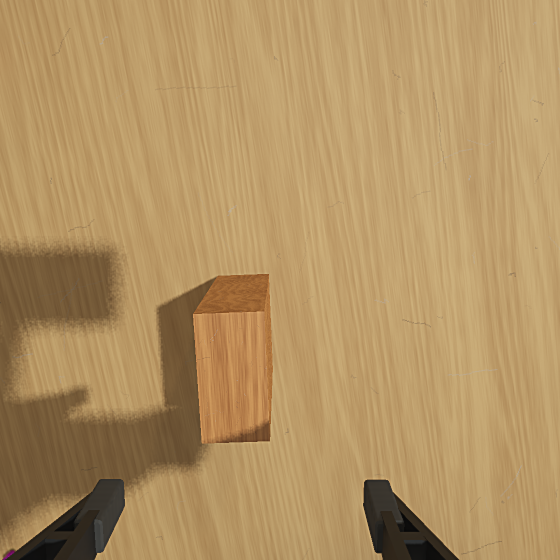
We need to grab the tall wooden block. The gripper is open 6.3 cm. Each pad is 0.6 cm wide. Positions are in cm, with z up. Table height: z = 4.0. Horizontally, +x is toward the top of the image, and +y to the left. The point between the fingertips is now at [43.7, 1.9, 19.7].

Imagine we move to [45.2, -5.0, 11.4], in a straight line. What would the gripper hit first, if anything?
Nothing

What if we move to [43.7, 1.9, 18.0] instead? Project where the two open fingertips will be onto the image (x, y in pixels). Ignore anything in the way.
[141, 459] and [354, 460]

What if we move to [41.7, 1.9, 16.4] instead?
[156, 493] and [346, 493]
